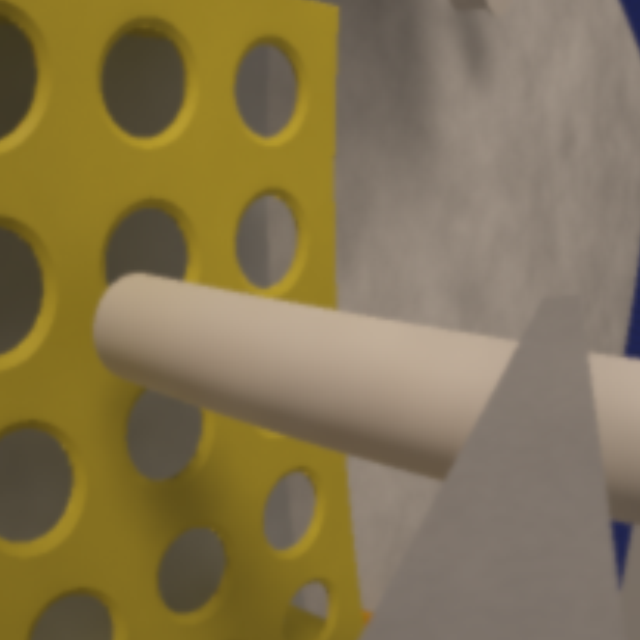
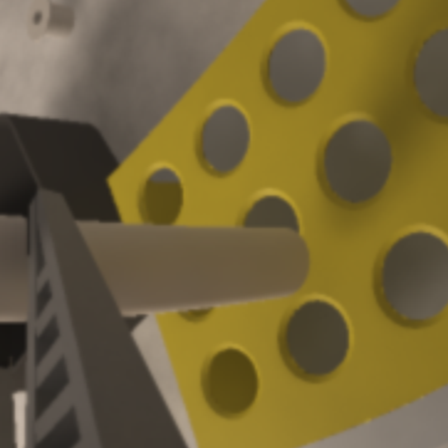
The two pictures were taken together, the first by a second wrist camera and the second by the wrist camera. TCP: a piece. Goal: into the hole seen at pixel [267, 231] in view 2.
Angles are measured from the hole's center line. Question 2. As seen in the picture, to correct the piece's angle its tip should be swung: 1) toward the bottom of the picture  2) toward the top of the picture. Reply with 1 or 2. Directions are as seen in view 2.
2
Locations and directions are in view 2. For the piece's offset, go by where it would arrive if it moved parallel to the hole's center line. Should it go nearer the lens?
No
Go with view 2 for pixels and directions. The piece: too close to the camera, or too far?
Too close
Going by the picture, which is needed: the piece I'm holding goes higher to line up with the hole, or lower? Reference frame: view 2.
higher
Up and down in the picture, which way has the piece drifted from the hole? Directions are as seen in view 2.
Down
